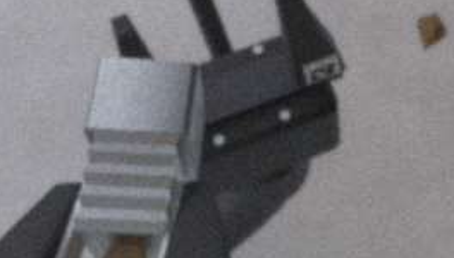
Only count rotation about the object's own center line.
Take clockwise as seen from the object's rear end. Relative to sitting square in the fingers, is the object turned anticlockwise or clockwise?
Clockwise

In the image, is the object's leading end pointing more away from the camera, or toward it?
Away

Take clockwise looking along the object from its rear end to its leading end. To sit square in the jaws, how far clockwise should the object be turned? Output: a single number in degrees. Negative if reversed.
-7

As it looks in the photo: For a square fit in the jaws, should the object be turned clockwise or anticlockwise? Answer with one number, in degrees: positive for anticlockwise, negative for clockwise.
7
